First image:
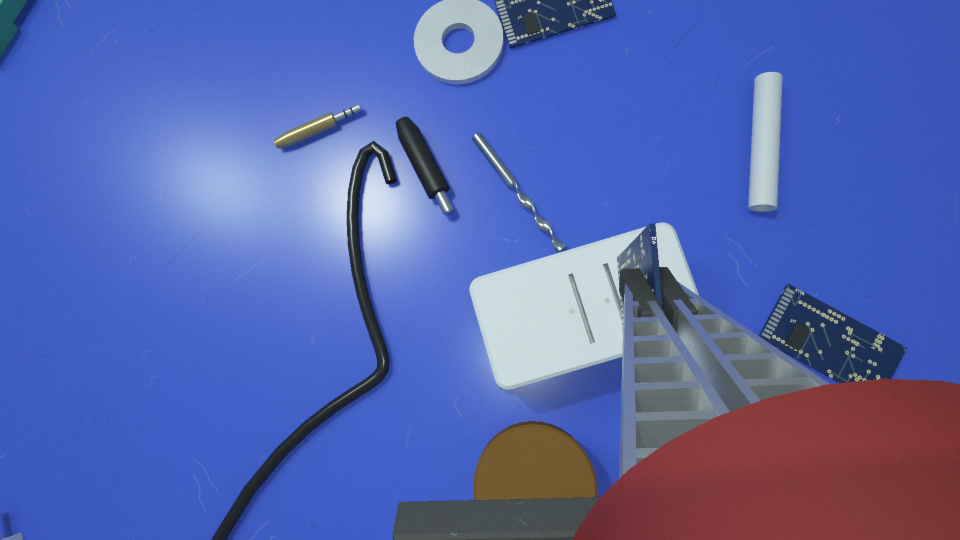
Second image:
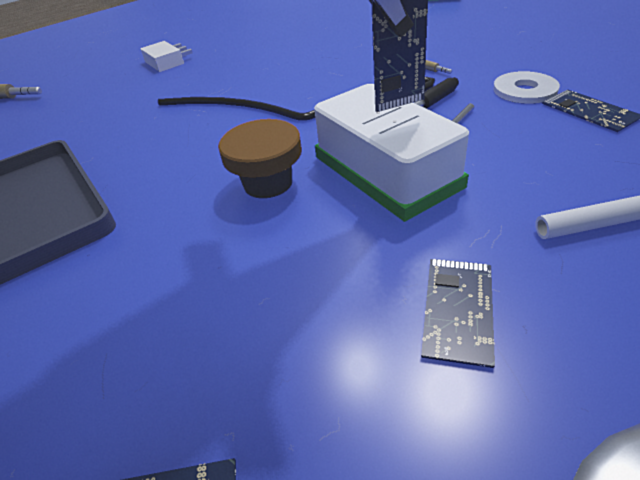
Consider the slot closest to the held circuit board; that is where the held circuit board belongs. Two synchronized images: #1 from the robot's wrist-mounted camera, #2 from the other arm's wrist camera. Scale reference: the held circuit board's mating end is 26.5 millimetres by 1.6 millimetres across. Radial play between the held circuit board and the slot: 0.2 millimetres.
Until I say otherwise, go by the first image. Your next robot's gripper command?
Turn the held circuit board 14 deg counterclockwise, as seen from its rear end. Then push it straight in.
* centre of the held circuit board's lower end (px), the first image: (621, 294)
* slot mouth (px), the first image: (616, 297)
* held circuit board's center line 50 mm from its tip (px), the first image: (654, 275)
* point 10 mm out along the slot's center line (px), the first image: (621, 294)
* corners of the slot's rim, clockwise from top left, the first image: (602, 264), (607, 262), (630, 331), (625, 333)
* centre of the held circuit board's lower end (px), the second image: (399, 105)
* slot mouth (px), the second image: (399, 124)
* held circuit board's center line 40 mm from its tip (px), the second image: (400, 21)
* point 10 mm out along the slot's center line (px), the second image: (399, 106)
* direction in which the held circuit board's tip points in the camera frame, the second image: [0.11, 0.75, 0.66]
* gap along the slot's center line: 10 mm
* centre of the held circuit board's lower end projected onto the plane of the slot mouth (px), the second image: (399, 124)
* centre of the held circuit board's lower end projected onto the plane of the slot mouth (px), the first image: (616, 297)
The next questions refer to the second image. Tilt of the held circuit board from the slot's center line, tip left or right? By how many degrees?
right, 1 deg
